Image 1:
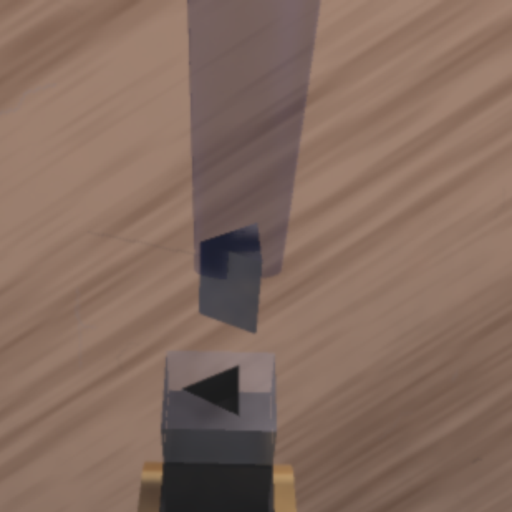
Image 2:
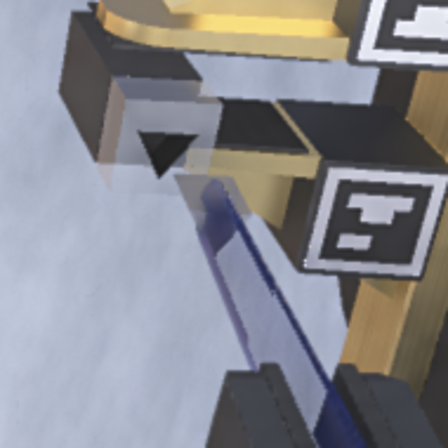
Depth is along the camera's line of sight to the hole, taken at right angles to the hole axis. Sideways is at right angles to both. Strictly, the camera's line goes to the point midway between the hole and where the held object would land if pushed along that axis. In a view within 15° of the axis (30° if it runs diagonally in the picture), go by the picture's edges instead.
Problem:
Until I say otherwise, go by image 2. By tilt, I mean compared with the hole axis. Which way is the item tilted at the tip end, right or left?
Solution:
Right
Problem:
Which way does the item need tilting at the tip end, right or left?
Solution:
Left
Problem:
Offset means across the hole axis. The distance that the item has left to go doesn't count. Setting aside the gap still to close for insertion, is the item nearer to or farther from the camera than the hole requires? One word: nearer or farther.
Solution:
nearer
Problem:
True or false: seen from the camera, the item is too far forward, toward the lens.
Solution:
True
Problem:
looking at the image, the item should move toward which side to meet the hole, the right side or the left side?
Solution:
the left side
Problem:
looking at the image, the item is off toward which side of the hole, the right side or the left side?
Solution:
the right side
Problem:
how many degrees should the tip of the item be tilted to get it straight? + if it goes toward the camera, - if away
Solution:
+4°
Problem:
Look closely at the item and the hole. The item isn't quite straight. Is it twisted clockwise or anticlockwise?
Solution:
anticlockwise
